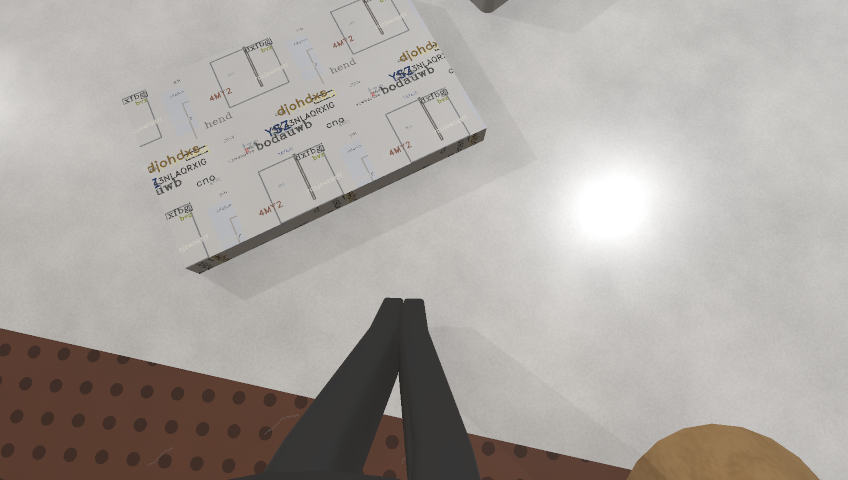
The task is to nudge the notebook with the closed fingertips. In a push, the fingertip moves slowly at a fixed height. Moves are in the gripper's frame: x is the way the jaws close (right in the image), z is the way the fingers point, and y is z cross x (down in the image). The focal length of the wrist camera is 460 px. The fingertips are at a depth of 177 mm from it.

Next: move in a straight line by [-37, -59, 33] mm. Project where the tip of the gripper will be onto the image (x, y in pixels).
[322, 158]

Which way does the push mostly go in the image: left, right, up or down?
up

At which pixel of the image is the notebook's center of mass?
[304, 117]

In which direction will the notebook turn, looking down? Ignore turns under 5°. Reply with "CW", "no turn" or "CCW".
no turn
